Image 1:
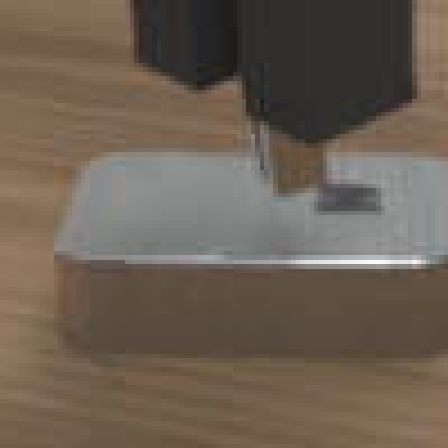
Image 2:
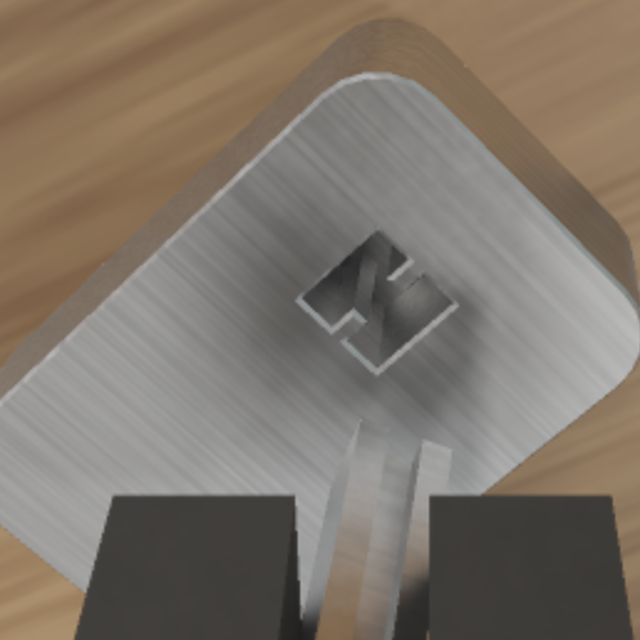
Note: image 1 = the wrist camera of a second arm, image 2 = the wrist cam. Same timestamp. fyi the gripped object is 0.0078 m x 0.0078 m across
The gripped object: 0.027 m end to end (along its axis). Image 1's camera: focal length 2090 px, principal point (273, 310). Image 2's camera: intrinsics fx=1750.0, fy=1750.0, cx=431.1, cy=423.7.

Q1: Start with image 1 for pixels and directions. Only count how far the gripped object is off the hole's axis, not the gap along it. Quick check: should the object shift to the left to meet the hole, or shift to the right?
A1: It should shift to the right.
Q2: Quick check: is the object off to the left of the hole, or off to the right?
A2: It's off to the left.
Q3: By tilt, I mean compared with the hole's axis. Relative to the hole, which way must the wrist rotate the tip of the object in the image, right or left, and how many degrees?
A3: Left, 7 degrees
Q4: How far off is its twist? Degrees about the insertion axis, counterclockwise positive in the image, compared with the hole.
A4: +25
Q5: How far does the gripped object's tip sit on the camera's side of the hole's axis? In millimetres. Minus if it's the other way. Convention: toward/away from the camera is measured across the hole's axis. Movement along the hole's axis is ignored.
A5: +8.8
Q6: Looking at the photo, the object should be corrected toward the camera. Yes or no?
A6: No
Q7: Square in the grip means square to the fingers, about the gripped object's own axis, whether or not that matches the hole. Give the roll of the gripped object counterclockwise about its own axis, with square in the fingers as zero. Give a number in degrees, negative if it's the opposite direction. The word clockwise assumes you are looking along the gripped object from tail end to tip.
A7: -20
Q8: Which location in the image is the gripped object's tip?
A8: (292, 180)
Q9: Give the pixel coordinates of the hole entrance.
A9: (348, 198)
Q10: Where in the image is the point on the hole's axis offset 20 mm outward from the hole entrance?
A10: (347, 67)
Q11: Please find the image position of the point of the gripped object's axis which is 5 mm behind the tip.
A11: (287, 147)
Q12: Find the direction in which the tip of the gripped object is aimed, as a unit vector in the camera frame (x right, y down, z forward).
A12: [0.15, 0.85, 0.50]
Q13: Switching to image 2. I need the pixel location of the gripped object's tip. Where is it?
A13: (390, 468)
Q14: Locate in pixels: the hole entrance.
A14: (377, 302)
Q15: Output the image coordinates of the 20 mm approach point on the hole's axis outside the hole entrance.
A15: (359, 419)
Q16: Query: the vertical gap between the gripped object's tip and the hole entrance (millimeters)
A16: 7.1
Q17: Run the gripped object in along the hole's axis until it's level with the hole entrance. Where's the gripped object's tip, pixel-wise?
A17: (395, 426)
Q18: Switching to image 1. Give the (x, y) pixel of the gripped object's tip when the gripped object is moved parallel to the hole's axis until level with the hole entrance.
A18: (294, 227)
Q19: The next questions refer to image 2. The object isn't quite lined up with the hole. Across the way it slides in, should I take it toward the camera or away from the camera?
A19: toward
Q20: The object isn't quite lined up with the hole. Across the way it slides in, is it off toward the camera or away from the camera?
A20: away
